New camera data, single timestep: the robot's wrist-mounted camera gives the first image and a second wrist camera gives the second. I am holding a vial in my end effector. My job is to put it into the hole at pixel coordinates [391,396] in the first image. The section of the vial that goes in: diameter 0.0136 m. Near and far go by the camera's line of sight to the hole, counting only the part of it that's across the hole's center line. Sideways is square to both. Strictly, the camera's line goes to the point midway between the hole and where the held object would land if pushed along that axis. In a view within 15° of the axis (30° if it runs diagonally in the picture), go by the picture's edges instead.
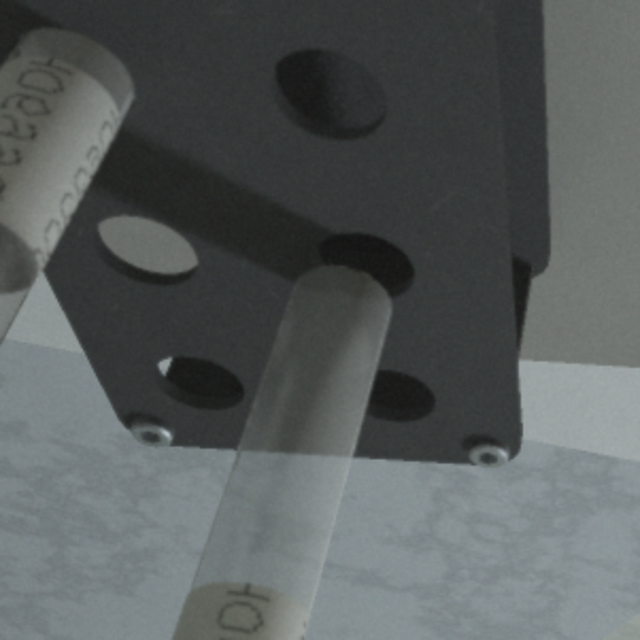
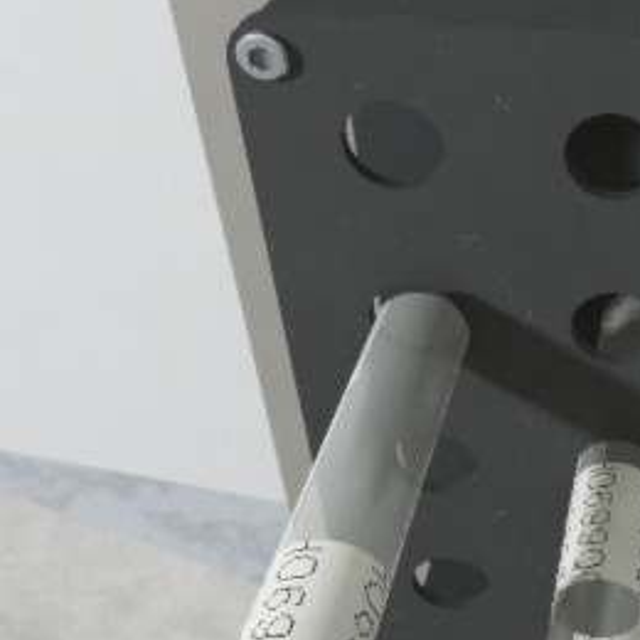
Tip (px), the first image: (344, 294)
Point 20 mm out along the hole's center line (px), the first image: (365, 502)
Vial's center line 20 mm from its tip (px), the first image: (310, 407)
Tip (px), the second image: (424, 325)
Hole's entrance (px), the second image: (393, 146)
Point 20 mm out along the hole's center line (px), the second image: (353, 222)
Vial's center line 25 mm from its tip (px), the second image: (382, 438)
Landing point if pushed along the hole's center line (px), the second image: (430, 310)
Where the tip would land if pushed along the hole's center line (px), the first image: (350, 276)
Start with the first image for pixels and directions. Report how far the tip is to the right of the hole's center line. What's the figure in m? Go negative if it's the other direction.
-0.0106
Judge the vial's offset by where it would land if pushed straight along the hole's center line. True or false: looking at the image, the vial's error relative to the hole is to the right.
False
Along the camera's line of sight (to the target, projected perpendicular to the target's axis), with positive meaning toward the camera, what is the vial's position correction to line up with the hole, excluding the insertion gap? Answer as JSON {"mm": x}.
{"mm": -26.9}
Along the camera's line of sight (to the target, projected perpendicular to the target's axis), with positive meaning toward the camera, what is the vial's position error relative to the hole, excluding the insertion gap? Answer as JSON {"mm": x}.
{"mm": 26.9}
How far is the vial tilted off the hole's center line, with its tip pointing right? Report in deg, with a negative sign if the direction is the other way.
0
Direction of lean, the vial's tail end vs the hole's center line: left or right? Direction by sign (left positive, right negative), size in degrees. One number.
0
